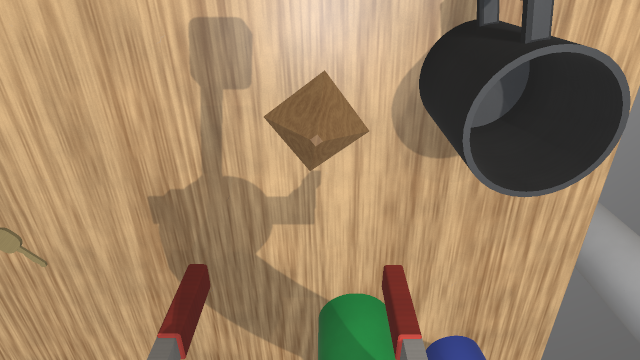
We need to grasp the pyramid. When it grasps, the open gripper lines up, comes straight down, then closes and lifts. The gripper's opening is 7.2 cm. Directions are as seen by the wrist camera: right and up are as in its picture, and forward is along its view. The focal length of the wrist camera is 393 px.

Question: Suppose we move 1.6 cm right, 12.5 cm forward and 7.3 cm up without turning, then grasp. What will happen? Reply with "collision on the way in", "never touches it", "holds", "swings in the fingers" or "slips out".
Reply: slips out
